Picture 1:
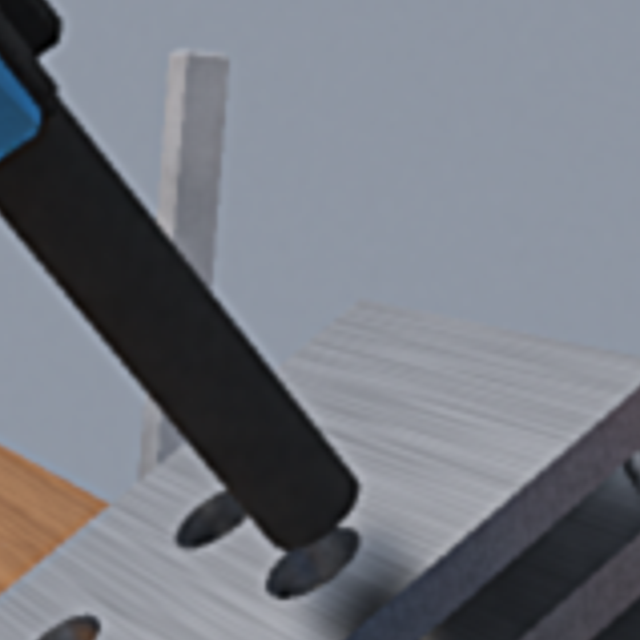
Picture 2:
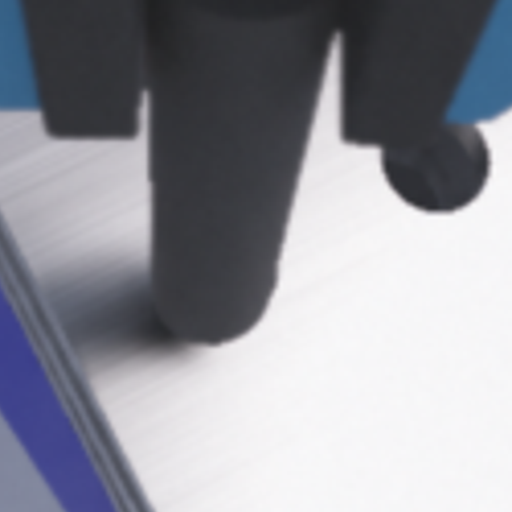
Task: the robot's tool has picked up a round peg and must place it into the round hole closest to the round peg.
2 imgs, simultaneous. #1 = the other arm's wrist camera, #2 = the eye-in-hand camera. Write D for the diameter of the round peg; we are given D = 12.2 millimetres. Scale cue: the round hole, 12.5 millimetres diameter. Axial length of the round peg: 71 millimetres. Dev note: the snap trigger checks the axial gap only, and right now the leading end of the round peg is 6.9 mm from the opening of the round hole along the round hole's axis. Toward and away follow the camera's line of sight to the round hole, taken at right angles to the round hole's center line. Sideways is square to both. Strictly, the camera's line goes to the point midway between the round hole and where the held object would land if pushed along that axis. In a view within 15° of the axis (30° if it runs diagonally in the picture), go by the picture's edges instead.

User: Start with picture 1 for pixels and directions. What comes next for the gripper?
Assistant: Tilt the round peg's rear end 4.6 deg right and 5.3 deg away from the camera, pivoting on its tip. Move the round peg 3 mm left and 3 mm away from the camera. Then push it straight in.
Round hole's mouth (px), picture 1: [312, 562]
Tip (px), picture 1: [313, 510]
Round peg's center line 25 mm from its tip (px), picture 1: [187, 353]
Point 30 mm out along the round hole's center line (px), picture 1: [176, 358]
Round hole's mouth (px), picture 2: [222, 265]
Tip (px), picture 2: [211, 286]
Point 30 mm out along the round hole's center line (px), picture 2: [272, 181]
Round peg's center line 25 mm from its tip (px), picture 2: [221, 201]
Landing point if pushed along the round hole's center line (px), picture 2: [202, 301]
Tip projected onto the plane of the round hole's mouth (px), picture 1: [343, 556]
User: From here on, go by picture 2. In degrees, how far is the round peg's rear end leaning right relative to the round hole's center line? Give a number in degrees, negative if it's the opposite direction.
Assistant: -7.0
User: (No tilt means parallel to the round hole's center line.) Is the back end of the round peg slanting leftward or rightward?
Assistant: It slants leftward.
